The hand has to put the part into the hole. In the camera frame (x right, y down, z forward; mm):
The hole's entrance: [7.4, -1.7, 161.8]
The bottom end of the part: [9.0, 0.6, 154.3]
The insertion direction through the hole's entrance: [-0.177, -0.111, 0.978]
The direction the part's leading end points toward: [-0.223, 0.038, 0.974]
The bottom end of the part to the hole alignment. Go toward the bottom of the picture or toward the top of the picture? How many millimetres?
1 mm up

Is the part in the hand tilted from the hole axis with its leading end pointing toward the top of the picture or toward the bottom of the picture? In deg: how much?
8° down

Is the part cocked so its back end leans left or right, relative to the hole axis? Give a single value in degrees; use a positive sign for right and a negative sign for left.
3
